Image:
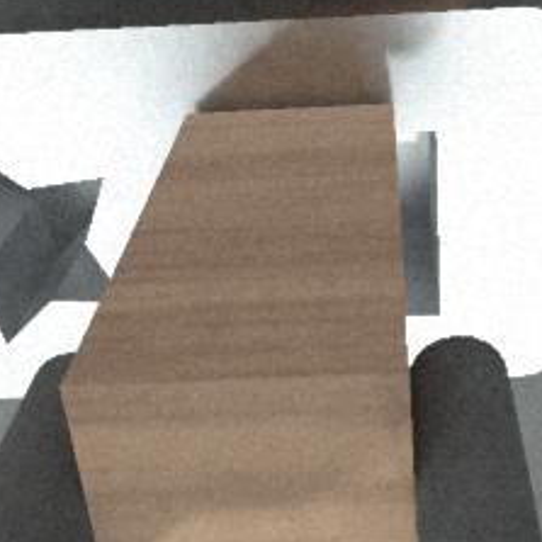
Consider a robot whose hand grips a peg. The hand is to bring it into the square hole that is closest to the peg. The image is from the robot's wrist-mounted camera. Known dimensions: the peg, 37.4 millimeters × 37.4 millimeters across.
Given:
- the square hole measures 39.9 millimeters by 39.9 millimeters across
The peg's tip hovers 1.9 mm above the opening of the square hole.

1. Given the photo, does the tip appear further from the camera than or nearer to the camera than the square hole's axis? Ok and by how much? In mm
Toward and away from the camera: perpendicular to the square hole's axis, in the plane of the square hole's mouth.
6.4 mm nearer
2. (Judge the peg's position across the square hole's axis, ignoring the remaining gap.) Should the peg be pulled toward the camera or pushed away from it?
pushed
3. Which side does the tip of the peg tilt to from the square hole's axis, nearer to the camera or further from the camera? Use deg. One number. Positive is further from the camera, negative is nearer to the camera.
0
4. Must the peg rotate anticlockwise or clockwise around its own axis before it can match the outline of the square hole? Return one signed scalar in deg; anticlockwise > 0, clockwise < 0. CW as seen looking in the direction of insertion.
0
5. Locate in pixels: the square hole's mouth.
(335, 232)
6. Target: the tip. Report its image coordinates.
(298, 202)
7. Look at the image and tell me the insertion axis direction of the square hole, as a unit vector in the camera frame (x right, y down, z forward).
[0.00, -0.46, 0.89]
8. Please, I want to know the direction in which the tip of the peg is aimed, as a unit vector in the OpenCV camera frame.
[0.00, -0.46, 0.89]
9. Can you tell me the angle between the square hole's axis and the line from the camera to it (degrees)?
27
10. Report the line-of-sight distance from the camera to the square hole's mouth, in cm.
19.7 cm
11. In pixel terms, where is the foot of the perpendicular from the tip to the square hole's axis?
(335, 236)
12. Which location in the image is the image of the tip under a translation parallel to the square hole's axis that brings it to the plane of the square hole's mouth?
(299, 198)
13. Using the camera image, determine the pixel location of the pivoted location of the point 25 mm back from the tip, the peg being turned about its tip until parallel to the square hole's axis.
(289, 266)
